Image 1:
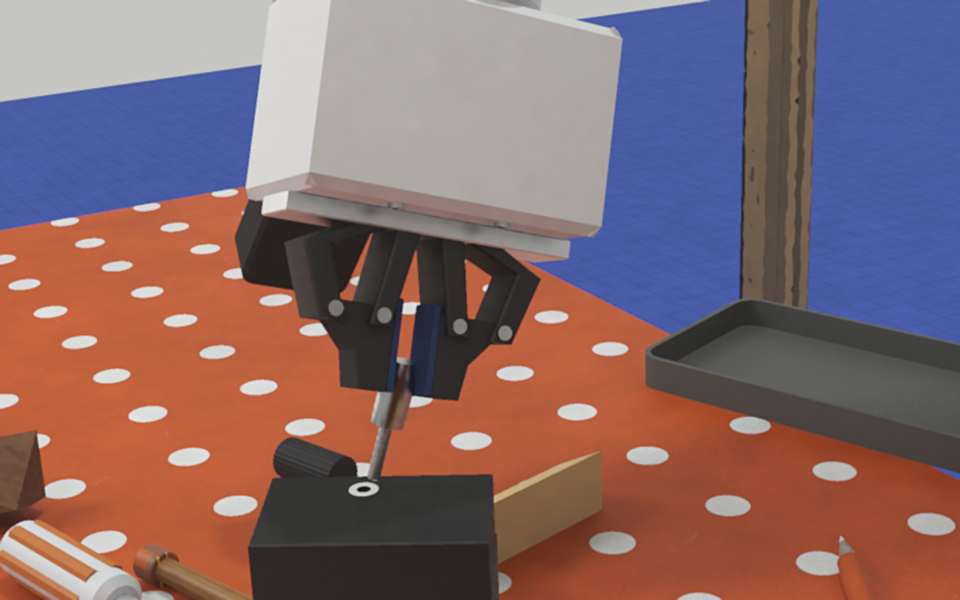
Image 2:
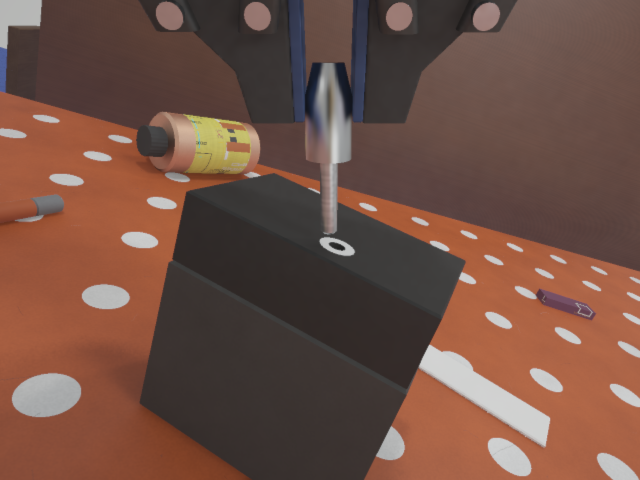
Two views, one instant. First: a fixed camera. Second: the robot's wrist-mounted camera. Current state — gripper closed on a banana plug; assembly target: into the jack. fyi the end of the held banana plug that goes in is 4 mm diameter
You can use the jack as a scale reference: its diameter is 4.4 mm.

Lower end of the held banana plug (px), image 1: (373, 479)
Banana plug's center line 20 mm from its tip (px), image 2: (328, 149)

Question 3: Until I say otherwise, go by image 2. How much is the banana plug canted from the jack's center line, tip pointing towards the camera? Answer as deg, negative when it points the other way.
-3

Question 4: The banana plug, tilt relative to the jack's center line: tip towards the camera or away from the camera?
Away
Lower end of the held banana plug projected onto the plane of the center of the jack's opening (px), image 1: (373, 487)
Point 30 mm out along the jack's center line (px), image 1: (357, 398)
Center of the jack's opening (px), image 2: (337, 246)

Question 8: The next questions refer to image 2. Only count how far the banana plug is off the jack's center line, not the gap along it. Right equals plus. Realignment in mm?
3.1 mm
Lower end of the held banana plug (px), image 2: (328, 232)
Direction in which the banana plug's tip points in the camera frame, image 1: [-0.25, 0.94, 0.21]
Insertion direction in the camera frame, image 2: [-0.31, 0.87, 0.37]
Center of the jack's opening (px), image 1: (363, 489)
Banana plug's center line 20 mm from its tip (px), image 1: (389, 417)
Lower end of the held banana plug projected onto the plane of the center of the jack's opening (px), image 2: (325, 242)
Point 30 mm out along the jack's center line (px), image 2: (380, 127)

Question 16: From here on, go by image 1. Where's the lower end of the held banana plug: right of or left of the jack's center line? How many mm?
3.0 mm right

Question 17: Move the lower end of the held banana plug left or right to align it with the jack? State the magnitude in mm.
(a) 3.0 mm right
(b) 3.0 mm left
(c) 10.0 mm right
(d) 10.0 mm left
b
